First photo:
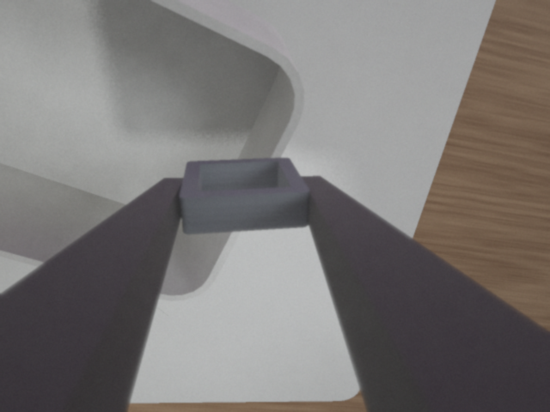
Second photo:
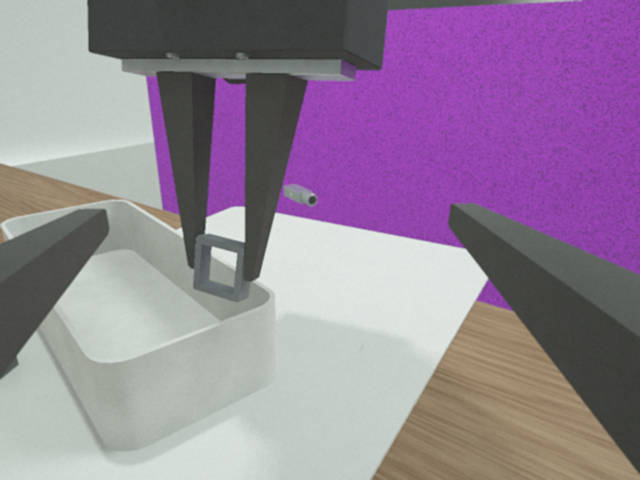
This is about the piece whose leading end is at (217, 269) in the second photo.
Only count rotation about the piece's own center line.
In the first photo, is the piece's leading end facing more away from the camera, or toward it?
away
